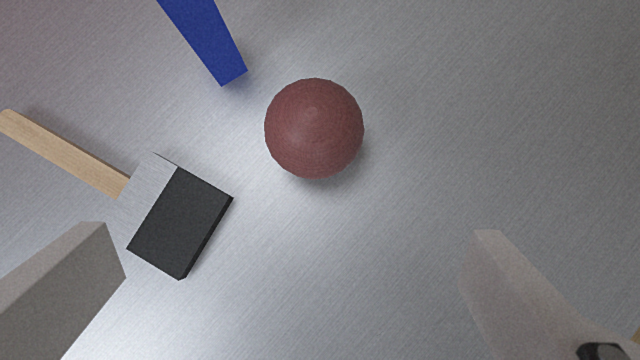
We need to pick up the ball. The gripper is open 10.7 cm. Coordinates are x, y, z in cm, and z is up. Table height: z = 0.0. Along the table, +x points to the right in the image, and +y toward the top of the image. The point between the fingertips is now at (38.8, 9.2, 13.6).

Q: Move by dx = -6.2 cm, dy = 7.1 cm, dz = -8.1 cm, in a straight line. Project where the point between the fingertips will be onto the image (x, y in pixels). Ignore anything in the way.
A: (203, 122)

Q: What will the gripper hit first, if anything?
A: The ball

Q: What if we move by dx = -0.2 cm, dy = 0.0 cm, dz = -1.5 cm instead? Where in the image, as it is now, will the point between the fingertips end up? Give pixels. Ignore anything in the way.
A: (287, 250)

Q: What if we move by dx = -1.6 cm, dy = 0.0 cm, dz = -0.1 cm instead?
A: (236, 255)
